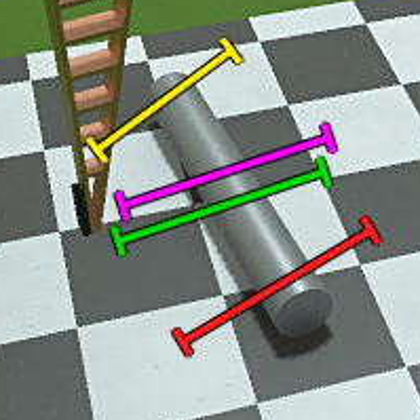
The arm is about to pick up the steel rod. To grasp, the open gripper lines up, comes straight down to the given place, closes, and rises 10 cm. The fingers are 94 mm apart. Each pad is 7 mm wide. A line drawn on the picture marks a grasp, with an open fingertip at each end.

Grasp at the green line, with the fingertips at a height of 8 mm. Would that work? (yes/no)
yes
